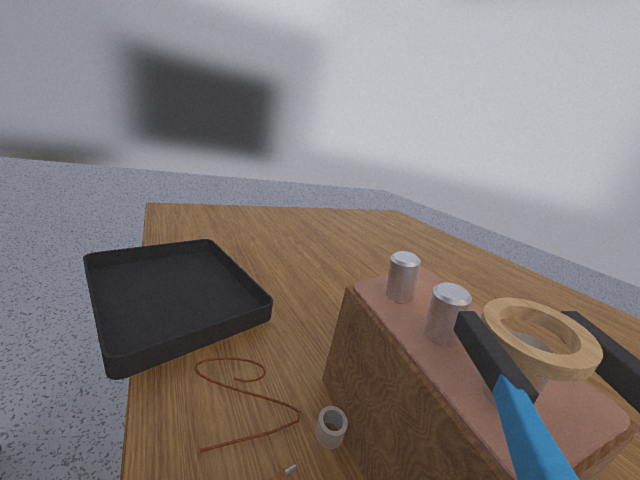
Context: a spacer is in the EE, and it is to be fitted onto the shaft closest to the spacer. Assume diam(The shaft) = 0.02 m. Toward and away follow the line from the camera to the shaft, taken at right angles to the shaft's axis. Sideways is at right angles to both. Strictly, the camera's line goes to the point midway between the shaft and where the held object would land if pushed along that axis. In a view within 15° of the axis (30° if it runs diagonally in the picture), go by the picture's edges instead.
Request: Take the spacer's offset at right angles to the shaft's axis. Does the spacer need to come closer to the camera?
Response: No.

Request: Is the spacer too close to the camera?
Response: Yes.

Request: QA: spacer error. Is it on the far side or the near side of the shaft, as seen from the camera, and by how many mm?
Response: Near side, 1 mm
